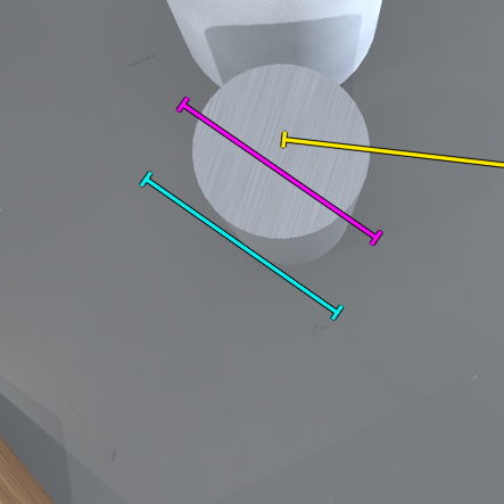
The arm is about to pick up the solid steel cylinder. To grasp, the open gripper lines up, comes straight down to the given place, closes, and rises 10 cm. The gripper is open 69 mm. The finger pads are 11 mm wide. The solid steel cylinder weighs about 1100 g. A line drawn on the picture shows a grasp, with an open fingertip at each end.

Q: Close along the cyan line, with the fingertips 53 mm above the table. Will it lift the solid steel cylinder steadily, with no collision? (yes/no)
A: no
